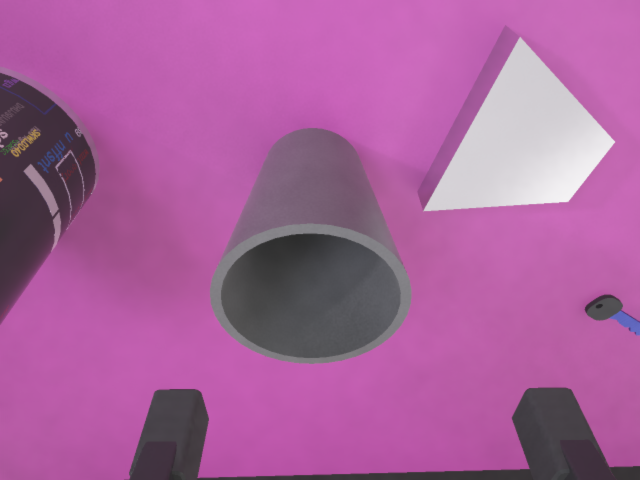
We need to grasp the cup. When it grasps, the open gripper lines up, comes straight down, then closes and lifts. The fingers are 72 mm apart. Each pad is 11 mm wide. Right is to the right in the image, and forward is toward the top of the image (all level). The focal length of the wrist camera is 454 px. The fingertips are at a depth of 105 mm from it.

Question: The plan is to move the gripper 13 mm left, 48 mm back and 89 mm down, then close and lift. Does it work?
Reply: No

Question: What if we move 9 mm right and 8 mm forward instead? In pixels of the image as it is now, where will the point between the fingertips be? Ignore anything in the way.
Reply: [405, 384]

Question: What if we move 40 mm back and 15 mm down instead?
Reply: [350, 432]

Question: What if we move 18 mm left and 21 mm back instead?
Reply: [287, 448]

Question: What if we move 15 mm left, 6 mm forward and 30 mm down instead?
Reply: [301, 293]

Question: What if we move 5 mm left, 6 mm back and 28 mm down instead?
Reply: [336, 327]

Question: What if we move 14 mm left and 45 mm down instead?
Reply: [306, 272]

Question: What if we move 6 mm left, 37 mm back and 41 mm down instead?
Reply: [328, 356]
